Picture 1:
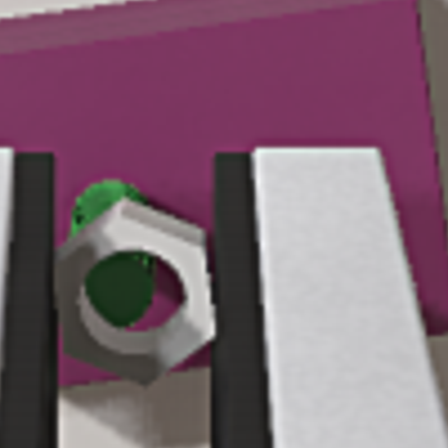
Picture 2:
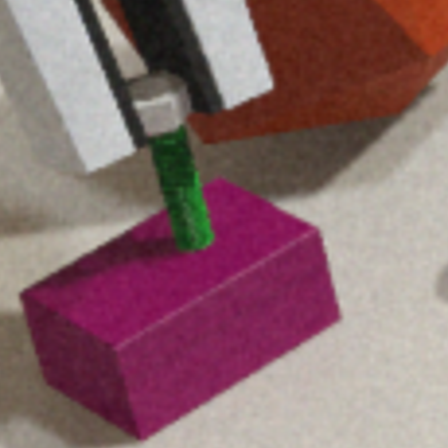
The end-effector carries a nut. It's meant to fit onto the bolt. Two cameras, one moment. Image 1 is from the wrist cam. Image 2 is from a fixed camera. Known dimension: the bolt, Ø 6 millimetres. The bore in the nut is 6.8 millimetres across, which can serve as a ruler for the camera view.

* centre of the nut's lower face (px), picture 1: x=136, y=280
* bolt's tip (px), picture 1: x=109, y=289
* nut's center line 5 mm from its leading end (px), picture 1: x=133, y=301
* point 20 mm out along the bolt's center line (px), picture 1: x=106, y=380
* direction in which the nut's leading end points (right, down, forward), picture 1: [0.03, -0.14, 0.99]
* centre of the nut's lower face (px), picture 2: x=155, y=119
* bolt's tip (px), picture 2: x=166, y=131
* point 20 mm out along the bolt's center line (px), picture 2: x=135, y=16
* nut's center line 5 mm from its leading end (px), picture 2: x=148, y=90
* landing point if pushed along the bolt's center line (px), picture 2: x=160, y=140
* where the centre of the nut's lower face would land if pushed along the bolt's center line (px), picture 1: x=136, y=265

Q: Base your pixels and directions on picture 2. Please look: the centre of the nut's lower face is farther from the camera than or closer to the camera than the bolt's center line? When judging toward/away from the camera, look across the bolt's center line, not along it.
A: closer

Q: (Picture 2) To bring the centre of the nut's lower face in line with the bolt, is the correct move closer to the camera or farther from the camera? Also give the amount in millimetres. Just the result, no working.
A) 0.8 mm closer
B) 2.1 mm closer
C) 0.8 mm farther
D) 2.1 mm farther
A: D

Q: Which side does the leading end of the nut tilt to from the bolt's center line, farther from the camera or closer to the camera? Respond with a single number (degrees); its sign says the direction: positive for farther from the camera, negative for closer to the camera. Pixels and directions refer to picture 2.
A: -1

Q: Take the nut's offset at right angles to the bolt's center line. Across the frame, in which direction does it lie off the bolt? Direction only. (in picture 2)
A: left

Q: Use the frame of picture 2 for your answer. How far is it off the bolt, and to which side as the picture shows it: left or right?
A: 1.1 mm to the left
